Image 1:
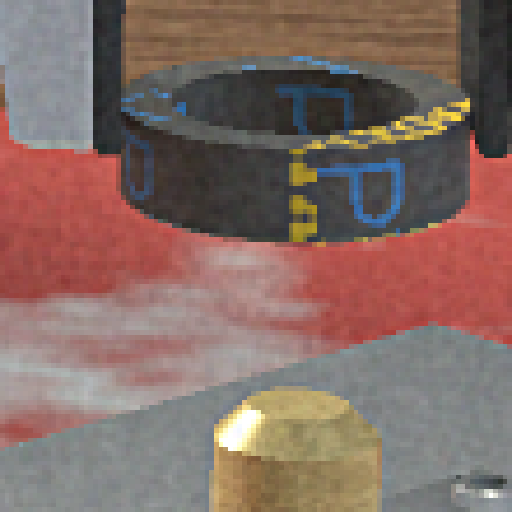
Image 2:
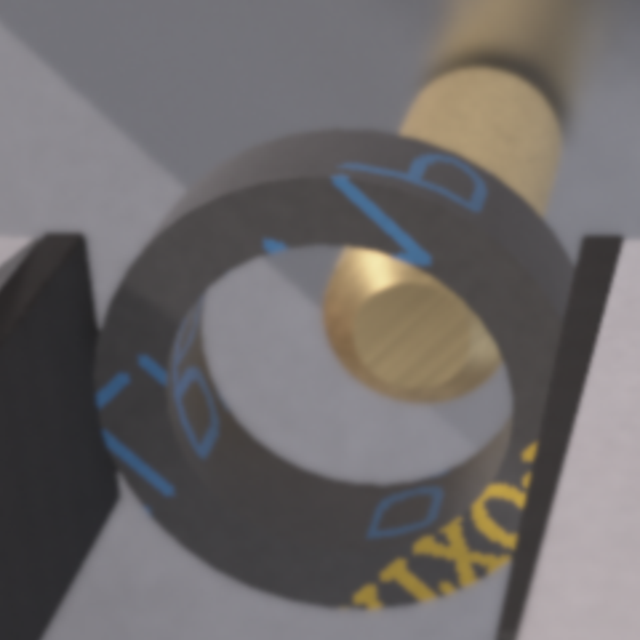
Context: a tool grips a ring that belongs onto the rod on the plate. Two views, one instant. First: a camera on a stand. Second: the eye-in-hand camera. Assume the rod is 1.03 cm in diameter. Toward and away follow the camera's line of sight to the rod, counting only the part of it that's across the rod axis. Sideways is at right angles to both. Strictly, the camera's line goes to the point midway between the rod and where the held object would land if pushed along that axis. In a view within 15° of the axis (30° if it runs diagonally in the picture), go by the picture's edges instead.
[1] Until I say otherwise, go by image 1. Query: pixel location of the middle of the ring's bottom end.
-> (293, 195)

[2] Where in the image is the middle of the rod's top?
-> (296, 404)

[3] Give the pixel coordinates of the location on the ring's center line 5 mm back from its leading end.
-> (293, 119)

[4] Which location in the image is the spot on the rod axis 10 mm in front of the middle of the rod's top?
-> (297, 251)

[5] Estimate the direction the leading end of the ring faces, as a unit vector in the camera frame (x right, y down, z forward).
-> [0.04, 0.98, 0.18]

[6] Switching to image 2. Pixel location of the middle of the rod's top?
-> (411, 336)

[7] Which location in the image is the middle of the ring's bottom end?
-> (366, 341)

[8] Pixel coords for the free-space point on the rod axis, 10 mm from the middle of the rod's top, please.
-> (378, 425)

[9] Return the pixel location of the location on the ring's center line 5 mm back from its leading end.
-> (345, 390)

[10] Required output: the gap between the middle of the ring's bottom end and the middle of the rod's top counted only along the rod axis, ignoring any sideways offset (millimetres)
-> 12.0 mm

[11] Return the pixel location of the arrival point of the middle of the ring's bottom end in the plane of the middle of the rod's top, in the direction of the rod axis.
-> (407, 240)

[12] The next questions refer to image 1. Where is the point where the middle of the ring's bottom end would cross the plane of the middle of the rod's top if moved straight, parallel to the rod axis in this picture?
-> (292, 376)

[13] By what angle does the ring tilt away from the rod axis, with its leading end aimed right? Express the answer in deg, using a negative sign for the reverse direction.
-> 0

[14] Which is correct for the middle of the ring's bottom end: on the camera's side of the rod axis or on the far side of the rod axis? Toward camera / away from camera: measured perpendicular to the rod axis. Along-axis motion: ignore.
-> Far side

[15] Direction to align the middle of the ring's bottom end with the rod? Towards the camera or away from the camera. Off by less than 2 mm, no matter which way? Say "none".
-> Towards

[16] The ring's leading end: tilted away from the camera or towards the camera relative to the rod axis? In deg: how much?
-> 0 deg

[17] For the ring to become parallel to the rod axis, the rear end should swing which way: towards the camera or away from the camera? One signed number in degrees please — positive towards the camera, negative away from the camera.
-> 0

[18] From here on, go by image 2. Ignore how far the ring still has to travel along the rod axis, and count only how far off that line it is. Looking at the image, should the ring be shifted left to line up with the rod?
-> No
